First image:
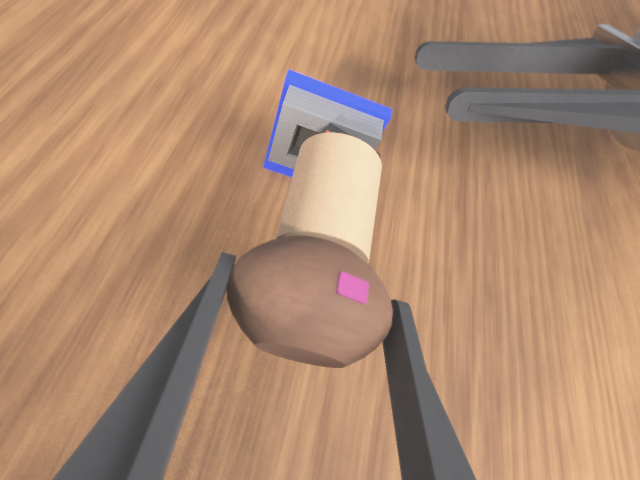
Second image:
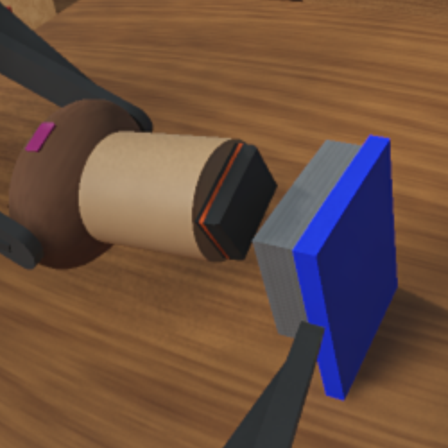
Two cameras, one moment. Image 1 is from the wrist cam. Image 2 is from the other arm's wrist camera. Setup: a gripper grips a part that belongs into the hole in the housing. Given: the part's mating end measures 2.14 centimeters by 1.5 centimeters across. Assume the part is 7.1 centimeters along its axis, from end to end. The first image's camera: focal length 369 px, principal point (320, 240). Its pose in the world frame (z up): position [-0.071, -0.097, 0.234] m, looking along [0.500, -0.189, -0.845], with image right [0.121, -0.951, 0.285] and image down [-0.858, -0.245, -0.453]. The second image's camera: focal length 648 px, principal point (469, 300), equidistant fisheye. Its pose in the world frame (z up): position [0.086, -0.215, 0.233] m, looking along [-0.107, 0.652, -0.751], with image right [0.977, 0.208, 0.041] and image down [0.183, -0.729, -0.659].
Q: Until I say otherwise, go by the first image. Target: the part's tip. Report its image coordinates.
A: (343, 148)
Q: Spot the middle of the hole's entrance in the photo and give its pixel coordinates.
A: (320, 151)
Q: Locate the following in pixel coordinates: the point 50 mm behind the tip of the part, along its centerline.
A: (315, 283)
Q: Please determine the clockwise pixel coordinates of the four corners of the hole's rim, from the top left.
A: (298, 126), (354, 147), (340, 172), (288, 154)
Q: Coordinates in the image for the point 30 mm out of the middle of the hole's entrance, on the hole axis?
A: (305, 214)
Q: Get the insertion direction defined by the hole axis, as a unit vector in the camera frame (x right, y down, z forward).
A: [0.18, -0.84, 0.51]
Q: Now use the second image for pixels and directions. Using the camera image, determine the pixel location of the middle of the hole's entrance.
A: (301, 235)
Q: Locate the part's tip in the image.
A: (250, 203)
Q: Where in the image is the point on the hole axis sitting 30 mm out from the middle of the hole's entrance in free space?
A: (198, 213)
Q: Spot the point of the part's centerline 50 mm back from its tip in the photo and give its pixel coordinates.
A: (93, 184)
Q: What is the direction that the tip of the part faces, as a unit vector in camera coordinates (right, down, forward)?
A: [0.97, 0.17, -0.19]
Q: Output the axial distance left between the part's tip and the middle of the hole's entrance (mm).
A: 8.0 mm
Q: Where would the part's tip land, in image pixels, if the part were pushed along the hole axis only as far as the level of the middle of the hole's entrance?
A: (281, 209)
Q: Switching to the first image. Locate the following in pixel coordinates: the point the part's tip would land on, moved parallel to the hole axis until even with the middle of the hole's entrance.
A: (346, 132)
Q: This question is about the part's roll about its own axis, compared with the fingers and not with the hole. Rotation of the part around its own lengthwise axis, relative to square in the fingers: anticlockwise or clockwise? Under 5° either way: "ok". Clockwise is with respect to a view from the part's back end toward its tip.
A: clockwise
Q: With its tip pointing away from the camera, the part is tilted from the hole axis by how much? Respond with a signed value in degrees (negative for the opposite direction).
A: -4
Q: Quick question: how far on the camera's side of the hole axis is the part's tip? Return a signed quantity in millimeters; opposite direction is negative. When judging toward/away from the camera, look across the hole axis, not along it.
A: 11.8
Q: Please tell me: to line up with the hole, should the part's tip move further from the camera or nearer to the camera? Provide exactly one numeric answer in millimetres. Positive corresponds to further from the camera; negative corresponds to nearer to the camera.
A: 11.8
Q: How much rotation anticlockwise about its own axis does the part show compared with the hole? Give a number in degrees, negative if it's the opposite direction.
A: -16
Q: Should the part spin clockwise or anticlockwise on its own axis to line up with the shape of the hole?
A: anticlockwise
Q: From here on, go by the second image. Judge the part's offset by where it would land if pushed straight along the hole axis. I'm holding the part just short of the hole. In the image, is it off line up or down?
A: up
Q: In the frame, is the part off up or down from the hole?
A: up
